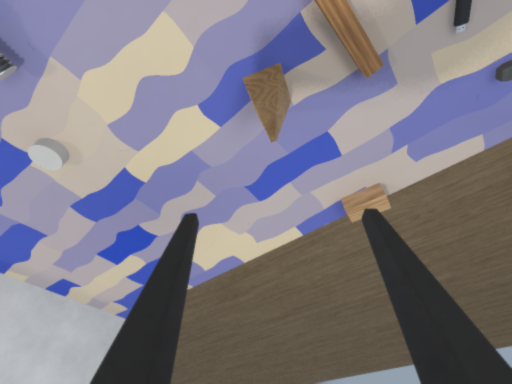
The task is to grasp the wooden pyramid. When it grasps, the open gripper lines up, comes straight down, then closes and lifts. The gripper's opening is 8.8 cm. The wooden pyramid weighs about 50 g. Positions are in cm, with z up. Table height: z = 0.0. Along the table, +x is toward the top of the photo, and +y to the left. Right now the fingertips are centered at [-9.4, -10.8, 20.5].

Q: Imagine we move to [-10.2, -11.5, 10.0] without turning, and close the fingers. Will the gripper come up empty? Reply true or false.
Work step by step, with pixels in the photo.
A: Open fingertips: [227, 134] and [330, 131]
Their height above the table: 10.0 cm
Way in: clear.
The fingers overlap it by 1.2 cm from their tips.
Width at the pads: 1.0 cm
Once gripped, the pads press on it about 15° from head-on.
Weight: about 50 g
Center of mass: [268, 100], 0.0 cm horizontally from the middle of where it's gripped
The pads can hold that.
Answer: false
